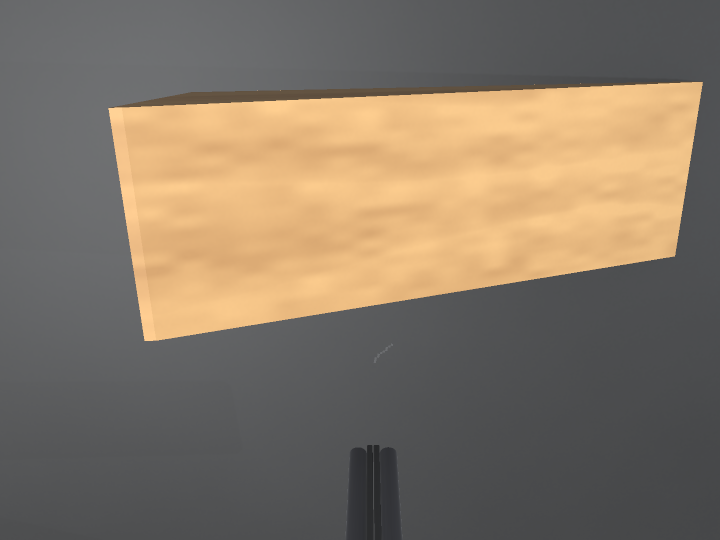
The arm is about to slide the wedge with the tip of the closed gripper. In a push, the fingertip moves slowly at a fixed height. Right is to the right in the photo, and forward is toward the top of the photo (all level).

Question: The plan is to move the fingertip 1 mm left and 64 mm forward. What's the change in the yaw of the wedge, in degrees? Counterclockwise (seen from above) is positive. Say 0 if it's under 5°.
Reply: 0
